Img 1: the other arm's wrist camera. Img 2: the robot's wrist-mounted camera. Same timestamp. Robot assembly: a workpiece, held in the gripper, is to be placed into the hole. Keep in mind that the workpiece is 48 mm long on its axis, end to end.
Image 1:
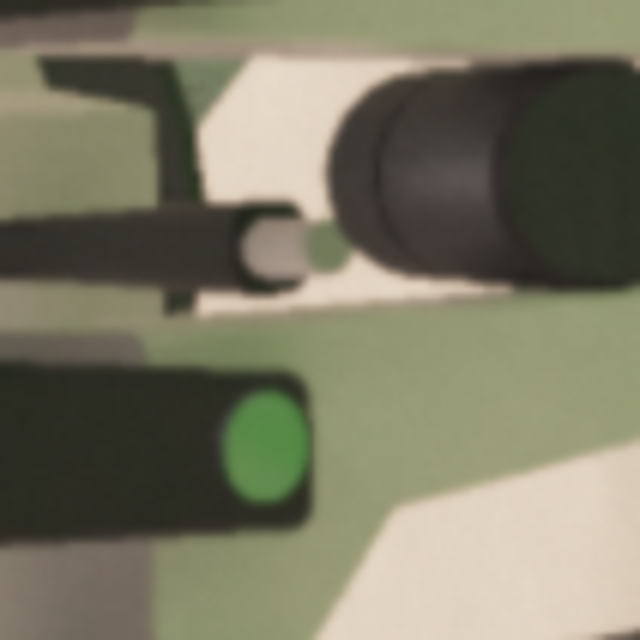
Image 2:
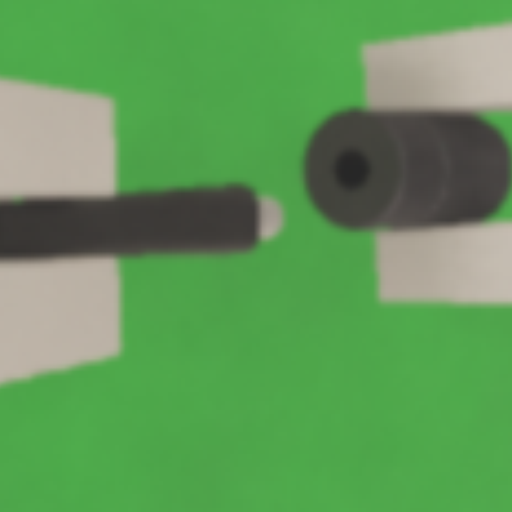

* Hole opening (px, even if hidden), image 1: [426, 175]
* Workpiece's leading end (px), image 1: [329, 247]
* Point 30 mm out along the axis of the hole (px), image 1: [249, 174]
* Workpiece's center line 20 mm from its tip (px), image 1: [169, 247]
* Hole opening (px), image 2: [351, 169]
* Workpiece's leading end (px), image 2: [265, 217]
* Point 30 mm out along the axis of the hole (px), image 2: [166, 167]
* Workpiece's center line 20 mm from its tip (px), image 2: [166, 222]
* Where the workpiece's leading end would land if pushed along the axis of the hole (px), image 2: [354, 214]
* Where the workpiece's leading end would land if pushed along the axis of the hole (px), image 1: [427, 252]
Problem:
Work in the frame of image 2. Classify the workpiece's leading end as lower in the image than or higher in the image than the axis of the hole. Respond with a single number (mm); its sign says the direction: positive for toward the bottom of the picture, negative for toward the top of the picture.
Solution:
4
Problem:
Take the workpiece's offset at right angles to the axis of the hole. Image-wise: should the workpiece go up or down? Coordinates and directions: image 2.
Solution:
Up
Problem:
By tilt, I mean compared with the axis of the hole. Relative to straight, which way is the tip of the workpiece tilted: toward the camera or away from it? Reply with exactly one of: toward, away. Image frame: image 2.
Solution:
away
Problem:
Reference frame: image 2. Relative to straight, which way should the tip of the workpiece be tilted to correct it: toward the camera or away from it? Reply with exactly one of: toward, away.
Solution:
toward
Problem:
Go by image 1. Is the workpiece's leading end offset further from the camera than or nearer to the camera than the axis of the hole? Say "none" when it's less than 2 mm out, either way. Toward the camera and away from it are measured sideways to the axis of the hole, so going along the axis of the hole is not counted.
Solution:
none
